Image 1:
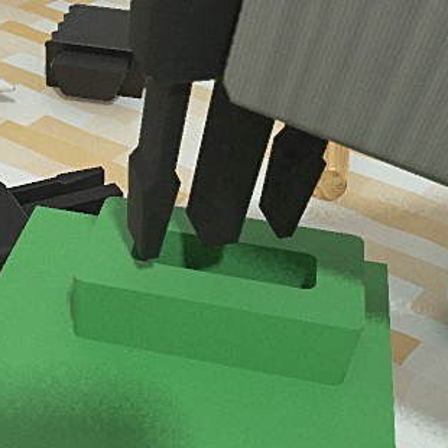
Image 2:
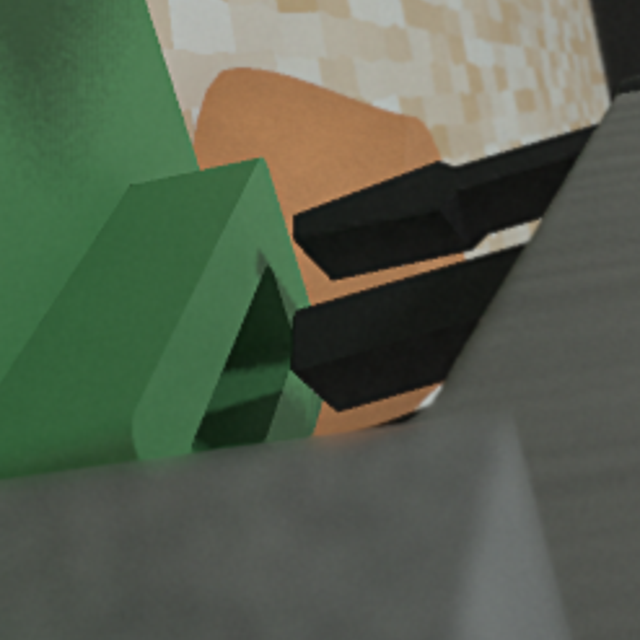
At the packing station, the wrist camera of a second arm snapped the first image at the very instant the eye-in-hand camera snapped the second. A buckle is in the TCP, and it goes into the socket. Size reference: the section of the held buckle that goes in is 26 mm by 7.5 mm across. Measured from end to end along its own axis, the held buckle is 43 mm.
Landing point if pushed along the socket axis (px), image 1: (206, 253)
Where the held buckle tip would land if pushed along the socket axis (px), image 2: (256, 375)
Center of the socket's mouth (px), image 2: (249, 394)

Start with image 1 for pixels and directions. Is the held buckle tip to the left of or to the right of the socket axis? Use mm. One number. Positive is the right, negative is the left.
-3

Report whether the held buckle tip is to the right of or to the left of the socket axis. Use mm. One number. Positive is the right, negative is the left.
-3

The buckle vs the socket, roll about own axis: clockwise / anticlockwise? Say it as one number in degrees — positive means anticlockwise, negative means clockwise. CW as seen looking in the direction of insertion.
31

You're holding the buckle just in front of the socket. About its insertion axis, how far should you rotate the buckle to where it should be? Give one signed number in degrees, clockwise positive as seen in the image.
+31°
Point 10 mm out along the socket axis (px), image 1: (234, 198)
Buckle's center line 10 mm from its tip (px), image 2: (432, 328)
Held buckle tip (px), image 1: (210, 230)
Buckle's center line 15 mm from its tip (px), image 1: (233, 143)
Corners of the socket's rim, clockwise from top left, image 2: (269, 258), (297, 347), (224, 560), (187, 453)

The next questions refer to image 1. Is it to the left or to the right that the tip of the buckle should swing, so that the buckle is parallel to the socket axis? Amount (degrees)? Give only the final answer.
Right, 4 degrees

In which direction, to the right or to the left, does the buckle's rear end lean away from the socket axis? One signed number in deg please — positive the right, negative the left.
4

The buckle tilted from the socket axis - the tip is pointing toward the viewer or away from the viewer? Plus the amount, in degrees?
Away, 7 degrees

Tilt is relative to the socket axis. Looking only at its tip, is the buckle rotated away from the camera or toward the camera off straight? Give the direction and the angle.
Away from the camera, 7°
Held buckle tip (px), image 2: (310, 363)
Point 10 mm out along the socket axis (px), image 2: (379, 365)
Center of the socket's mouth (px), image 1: (224, 256)

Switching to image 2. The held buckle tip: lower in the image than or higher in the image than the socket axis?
Higher

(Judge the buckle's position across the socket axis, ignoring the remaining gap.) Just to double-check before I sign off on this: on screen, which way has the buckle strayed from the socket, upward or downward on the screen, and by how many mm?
Upward, 1 mm

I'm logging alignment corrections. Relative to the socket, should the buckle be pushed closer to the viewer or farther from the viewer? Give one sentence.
It should be pushed closer to the viewer.

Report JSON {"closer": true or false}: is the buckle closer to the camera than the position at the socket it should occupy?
{"closer": false}
